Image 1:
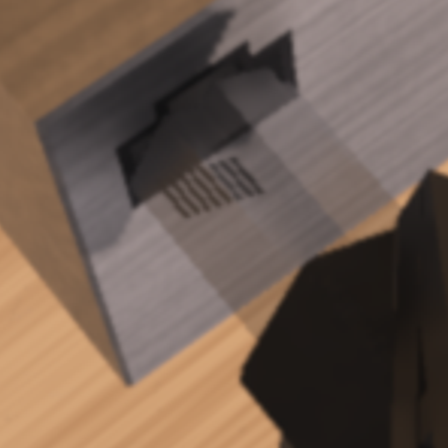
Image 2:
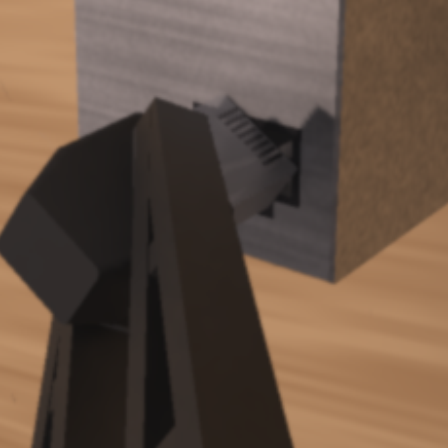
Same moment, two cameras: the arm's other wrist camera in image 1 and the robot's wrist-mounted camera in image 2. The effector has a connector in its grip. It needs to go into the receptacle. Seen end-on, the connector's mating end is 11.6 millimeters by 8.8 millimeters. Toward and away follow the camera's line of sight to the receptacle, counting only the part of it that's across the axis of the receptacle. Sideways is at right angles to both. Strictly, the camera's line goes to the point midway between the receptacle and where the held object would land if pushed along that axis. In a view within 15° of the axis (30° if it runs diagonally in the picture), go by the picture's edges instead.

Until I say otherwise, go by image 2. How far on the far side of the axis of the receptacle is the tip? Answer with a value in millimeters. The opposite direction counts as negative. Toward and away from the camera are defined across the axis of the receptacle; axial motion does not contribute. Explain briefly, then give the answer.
Image 2: tip at (247, 149), receptacle at (245, 154)
Image 1: tip at (208, 130), receptacle at (210, 120)
Let g be the gap along the axis, d the offset away from image 2's camera, and s the offset downward in image 2
s ≈ -0.3 mm
In image 2 it looks -0.4 mm out along the axis: 0.64 g + 0.77 d = -0.4
In image 1 it looks 0.4 mm out along the axis: 0.9 g - 0.17 d - 0.39 s = 0.4
Solving: g = 0.2 mm, d = -0.7 mm
Answer: -0.7
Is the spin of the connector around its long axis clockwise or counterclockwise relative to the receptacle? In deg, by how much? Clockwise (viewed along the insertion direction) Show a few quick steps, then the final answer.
Across its tip, its midline runs from (211, 113) to (284, 187)
Matched to the receptacle, that would run from (204, 138) to (292, 161)
So it's rolled about 33° clockwise
Answer: 33° clockwise
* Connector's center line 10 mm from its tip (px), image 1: (298, 235)
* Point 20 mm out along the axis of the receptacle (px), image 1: (395, 337)
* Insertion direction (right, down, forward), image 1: [-0.62, -0.70, 0.36]
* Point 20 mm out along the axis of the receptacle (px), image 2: (131, 215)
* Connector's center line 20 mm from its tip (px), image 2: (133, 211)
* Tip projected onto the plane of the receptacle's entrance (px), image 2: (248, 149)
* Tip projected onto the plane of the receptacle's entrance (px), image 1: (206, 128)
